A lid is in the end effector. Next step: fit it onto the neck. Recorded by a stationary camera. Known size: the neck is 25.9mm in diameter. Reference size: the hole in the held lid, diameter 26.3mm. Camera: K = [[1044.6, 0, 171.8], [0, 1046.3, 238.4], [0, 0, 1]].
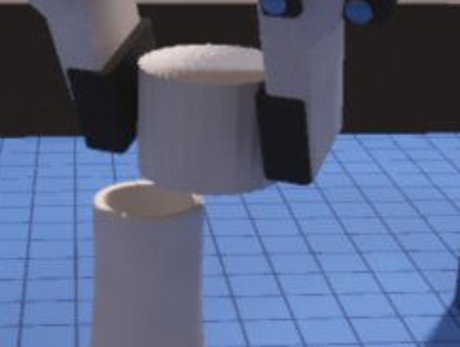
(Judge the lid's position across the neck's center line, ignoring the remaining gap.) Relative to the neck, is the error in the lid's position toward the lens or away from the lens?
Toward the lens
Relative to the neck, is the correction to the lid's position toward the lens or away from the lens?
Away from the lens
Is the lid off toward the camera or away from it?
toward
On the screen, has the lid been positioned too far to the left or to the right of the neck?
It has been positioned too far to the right.
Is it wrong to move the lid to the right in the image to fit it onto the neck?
Yes
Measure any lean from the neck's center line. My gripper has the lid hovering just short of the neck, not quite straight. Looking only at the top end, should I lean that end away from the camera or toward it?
Away from the camera.
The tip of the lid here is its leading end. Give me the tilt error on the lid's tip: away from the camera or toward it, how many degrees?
Away from the camera, 2°
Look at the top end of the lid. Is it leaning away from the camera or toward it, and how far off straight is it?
Toward the camera, 2 degrees
